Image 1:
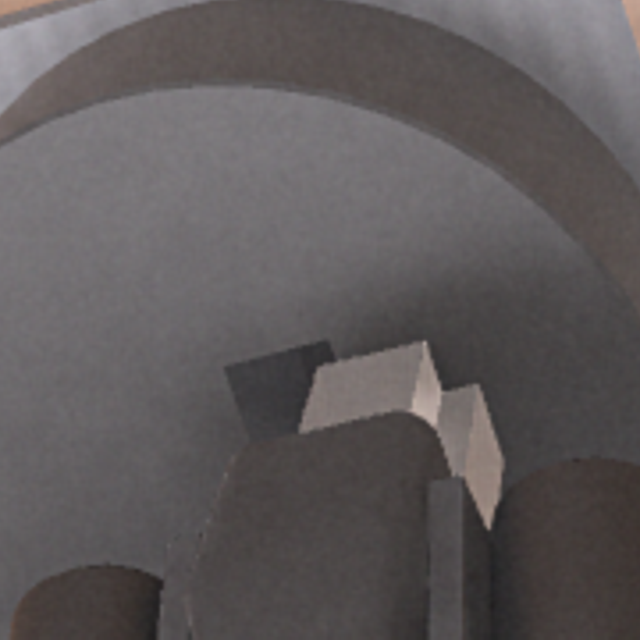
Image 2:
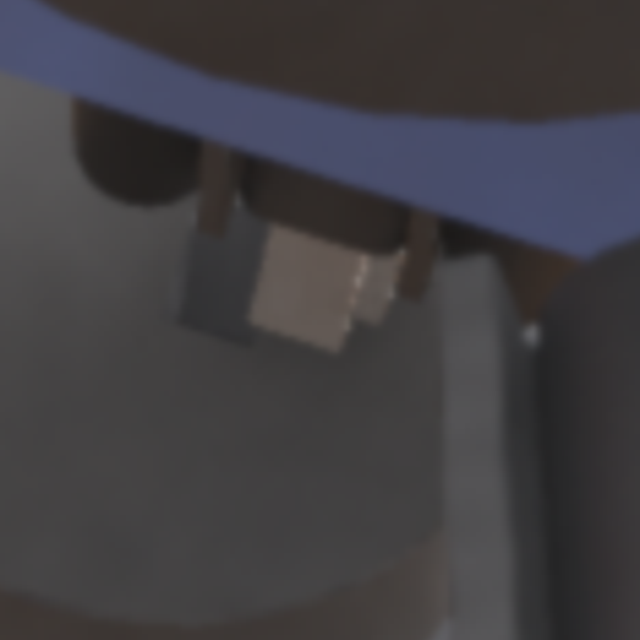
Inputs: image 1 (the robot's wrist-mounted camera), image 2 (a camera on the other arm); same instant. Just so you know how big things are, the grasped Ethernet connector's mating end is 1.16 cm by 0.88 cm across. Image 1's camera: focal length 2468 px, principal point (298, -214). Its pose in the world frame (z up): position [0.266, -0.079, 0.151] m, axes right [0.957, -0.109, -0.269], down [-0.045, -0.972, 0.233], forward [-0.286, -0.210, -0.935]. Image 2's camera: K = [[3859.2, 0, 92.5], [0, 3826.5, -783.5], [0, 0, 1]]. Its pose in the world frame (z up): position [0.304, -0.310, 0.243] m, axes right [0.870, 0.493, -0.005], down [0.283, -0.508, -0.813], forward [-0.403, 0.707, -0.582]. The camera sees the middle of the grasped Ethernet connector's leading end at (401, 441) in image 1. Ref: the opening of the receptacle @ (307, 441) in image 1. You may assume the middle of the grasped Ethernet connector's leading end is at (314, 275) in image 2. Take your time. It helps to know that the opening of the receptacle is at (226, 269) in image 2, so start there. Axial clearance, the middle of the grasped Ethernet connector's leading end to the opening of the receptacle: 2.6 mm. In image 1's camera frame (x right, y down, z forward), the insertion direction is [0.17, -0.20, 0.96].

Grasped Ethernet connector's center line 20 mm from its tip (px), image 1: (362, 625)
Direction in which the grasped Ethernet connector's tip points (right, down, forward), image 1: [0.14, -0.21, 0.97]
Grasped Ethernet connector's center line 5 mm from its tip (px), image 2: (325, 232)
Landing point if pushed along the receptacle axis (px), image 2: (310, 297)
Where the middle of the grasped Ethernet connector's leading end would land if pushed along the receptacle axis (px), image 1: (407, 421)
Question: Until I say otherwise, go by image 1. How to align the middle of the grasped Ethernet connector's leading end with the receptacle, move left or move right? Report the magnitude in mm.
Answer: Left, 5.3 mm
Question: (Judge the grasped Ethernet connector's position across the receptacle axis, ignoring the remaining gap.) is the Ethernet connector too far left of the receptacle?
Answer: no
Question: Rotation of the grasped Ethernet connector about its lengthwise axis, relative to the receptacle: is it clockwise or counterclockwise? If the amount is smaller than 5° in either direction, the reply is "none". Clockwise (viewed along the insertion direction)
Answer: none
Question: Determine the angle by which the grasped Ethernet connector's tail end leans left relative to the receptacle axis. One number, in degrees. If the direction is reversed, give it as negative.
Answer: -2
